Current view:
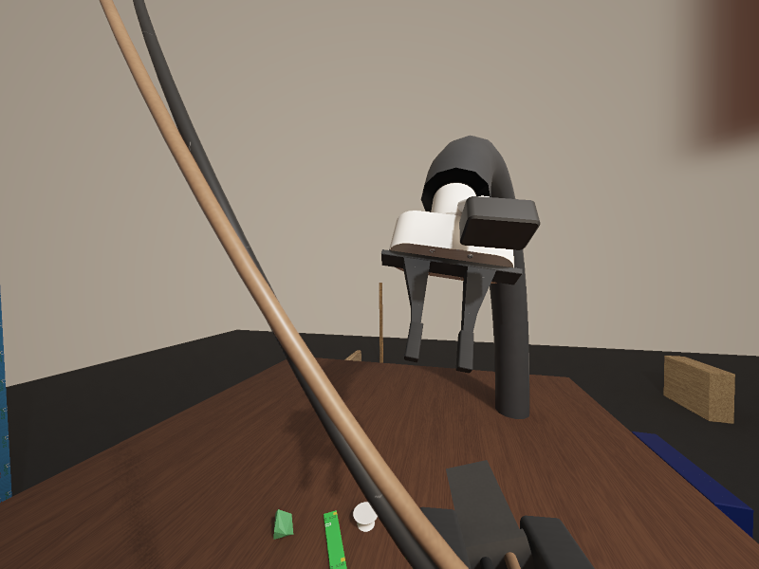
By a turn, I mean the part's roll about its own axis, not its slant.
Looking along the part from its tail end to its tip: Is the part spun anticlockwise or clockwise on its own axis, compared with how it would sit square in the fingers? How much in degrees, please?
17° anticlockwise

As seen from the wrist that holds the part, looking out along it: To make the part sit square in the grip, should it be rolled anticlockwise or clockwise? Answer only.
clockwise
